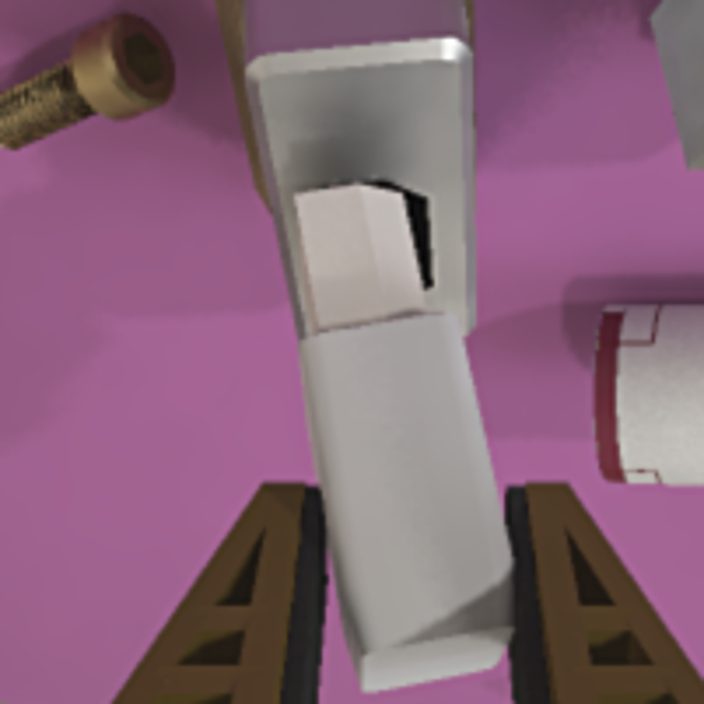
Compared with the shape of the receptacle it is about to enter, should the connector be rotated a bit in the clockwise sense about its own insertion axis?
No
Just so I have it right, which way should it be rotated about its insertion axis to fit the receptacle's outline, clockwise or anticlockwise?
Anticlockwise
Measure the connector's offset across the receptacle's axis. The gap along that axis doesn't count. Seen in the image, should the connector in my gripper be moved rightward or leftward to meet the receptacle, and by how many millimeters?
Rightward, 3.5 mm
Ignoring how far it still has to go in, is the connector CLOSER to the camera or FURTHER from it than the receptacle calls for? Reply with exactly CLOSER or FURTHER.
CLOSER
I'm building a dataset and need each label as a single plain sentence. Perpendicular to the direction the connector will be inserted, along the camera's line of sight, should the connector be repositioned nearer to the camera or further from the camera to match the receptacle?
It should be repositioned further from the camera.
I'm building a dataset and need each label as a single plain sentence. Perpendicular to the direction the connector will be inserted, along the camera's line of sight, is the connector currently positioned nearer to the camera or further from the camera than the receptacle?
It is positioned nearer to the camera.
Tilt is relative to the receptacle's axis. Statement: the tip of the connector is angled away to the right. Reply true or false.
false
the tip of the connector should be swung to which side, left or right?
right
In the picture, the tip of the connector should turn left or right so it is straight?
right
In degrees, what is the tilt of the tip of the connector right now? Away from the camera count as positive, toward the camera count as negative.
-13°
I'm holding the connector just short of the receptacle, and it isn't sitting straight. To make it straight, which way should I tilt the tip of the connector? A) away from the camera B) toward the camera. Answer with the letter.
A
